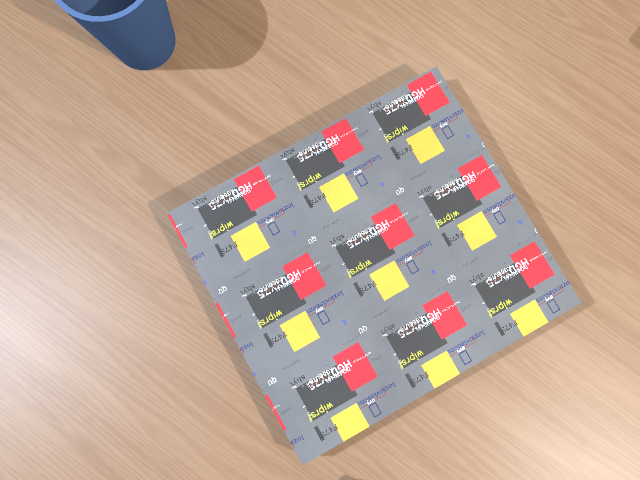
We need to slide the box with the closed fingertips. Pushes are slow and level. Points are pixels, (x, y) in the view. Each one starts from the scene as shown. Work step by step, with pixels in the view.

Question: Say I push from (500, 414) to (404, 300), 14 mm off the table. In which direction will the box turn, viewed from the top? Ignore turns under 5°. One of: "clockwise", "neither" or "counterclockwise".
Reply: Center of mass: (370, 259)
The line of the push goes through the center of mass.
That leaves almost no lever to turn it.
Answer: neither

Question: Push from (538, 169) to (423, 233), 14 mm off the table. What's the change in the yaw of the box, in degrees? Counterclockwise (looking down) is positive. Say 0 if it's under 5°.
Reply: Center of mass: (370, 259)
Looking along the push, its line passes 3 mm left of the center of mass.
That leaves almost no lever to turn it.
Answer: 0
